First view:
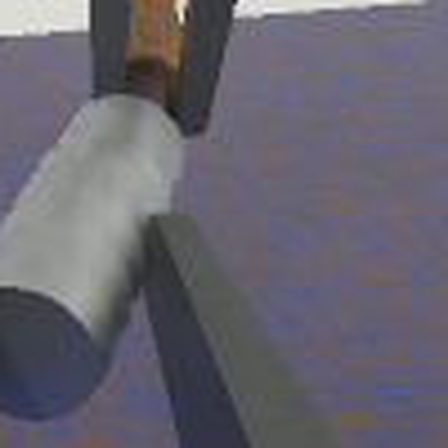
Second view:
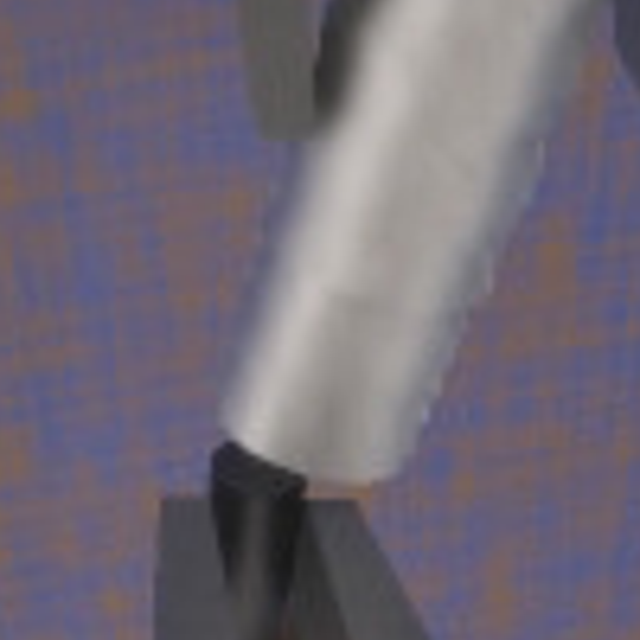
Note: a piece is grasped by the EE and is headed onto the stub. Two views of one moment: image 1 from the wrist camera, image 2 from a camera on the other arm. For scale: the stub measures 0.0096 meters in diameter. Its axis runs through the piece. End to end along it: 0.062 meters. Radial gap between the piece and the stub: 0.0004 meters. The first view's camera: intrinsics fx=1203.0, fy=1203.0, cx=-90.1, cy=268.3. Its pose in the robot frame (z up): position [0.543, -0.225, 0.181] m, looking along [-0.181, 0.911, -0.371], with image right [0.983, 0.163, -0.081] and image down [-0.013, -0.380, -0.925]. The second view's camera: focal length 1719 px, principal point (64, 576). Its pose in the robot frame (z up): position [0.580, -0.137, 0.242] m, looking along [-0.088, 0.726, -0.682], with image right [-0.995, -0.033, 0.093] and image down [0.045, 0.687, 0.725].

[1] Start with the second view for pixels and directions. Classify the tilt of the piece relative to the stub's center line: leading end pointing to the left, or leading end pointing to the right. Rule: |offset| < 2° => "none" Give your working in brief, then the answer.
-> Leading end at (308, 422)
30 mm back along its center line: (418, 131)
If it were straight, that would be at (350, 132)
The difference has a component of 68.1 px to the right
At about 11.98 px/mm, that's 68.1 / 11.98 = 5.7 mm
Its back end leans asin(5.7 / 30) = 11° that way, so its leading end points to the left
Final answer: left
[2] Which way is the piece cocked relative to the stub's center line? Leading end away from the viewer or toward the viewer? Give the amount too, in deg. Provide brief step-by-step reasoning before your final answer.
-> If it were straight, the piece would be seen about 54° from end-on
It's seen about 61° from end-on
Its back end leans 61 - 54 = 7° away from the viewer, so its leading end points toward the viewer
Final answer: 7° toward
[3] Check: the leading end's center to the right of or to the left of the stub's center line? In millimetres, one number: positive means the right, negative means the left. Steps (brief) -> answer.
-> Leading end at (308, 422), stub at (259, 465)
Gap along the axis ≈ 5.6 mm
Pushed straight on, it lands at (302, 469)
Its miss has a component of 42.6 px to the right
Scale that way ≈ 10.32 px/mm
Offset = 42.6 / 10.32 = 4.1 mm
Final answer: 4.1
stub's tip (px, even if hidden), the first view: (148, 141)
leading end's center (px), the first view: (124, 150)
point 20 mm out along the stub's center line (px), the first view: (151, 189)
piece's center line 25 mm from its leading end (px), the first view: (89, 220)
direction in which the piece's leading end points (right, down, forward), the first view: [0.35, -0.50, 0.79]
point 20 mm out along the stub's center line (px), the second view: (281, 289)
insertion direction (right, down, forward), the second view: [-0.02, 0.75, 0.66]
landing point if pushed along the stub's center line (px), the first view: (124, 138)
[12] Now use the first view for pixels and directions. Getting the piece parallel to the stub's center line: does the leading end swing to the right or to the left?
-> left
